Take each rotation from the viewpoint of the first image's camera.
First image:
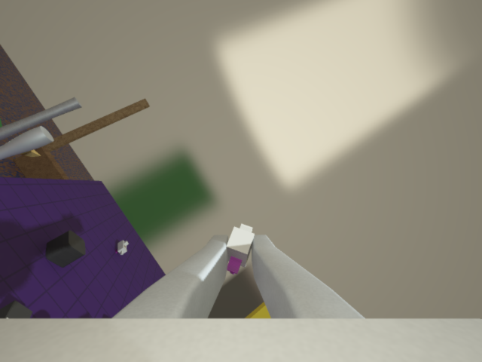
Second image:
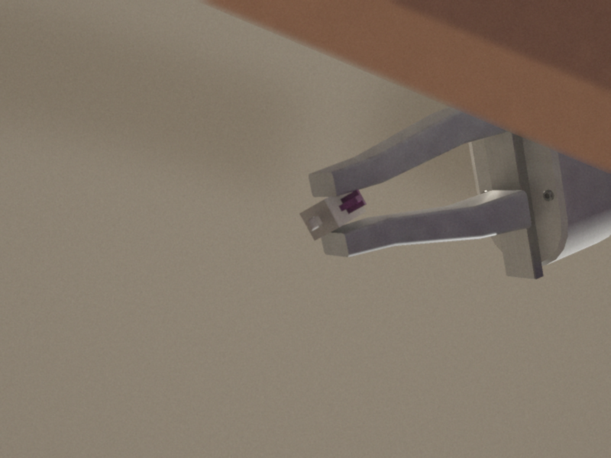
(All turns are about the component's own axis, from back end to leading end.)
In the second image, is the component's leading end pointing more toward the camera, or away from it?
Toward
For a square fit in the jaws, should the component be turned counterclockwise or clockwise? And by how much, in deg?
19.8° counterclockwise
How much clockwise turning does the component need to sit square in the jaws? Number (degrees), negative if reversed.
-19.8
